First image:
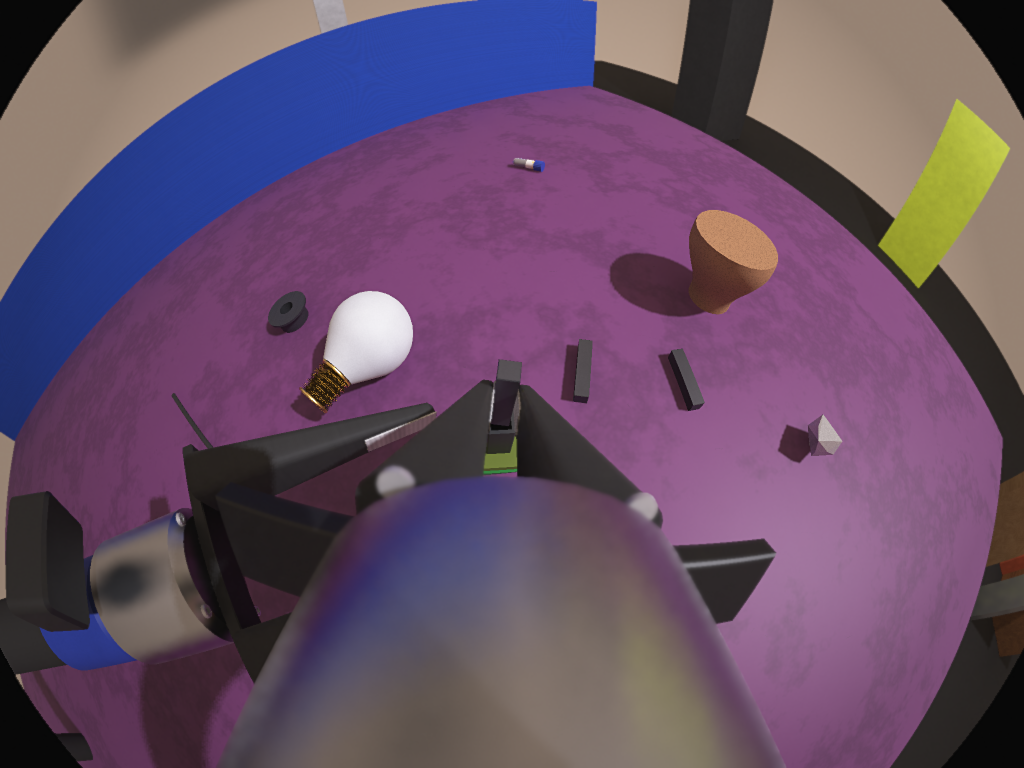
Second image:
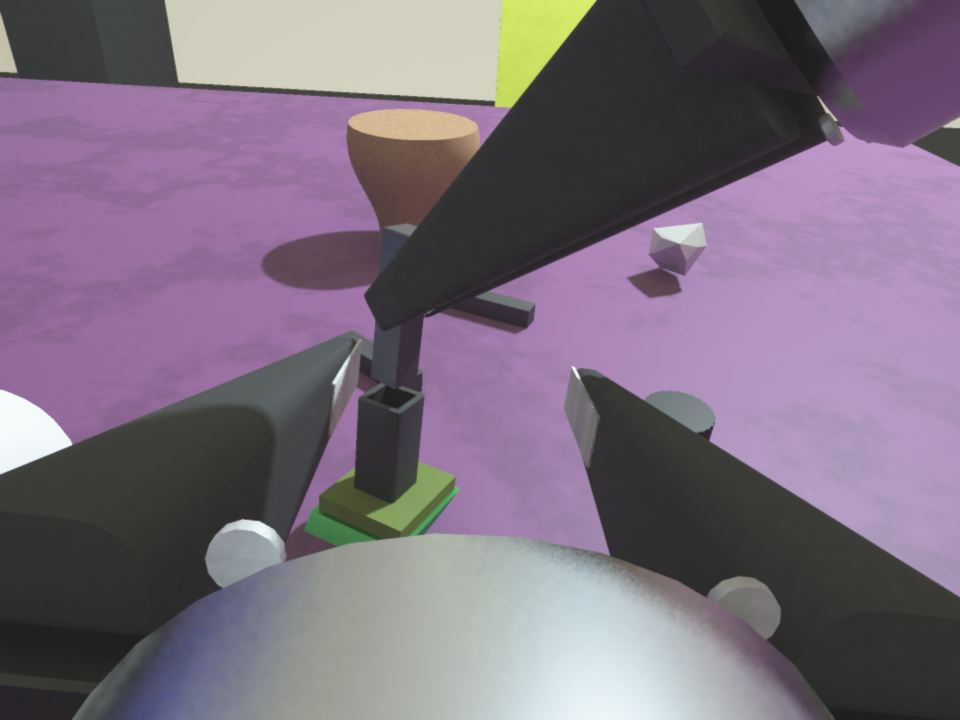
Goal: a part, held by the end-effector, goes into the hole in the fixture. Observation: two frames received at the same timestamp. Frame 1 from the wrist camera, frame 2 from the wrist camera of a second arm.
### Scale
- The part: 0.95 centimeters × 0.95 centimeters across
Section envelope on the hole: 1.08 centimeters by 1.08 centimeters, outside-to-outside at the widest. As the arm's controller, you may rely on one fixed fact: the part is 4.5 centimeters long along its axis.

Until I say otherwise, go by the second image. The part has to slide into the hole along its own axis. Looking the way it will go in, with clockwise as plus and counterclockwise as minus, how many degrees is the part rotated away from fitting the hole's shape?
+10°

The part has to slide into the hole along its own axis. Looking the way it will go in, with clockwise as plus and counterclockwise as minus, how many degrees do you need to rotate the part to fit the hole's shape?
-10°

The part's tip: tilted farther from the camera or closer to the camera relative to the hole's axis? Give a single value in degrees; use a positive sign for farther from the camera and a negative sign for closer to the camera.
0

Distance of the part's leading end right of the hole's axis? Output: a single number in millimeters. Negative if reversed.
0

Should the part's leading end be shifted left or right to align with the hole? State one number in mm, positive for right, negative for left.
0

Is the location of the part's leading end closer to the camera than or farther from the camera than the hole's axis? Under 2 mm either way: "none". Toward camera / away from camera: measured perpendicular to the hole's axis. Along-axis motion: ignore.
none

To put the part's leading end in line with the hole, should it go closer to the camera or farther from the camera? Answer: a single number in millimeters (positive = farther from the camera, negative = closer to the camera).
1
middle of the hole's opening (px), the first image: (500, 420)
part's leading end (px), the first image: (500, 416)
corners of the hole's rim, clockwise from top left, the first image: (489, 411), (510, 410), (512, 429), (491, 430)
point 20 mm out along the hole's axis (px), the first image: (503, 403)
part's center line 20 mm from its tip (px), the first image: (503, 398)
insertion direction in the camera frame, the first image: [-0.09, 0.50, 0.86]
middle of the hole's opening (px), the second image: (392, 396)
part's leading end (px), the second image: (393, 379)
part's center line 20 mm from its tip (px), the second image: (400, 315)
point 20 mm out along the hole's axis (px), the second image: (396, 334)
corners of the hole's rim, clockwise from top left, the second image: (366, 397), (386, 384), (417, 395), (397, 409)
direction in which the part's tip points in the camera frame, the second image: [-0.14, 0.90, 0.41]
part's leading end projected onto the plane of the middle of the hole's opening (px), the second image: (392, 397)
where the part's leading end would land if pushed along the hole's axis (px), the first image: (499, 421)

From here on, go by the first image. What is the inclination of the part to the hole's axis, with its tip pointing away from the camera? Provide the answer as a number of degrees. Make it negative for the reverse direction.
0

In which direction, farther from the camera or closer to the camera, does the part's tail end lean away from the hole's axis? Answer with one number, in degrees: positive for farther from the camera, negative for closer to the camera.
0
